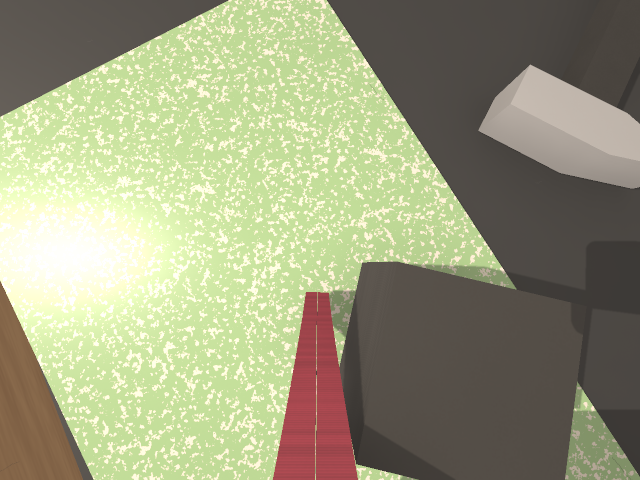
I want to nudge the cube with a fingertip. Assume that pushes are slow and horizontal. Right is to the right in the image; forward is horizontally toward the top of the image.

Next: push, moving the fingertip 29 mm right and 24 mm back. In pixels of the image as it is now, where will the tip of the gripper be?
(373, 347)

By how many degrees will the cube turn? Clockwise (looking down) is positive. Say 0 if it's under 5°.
-29
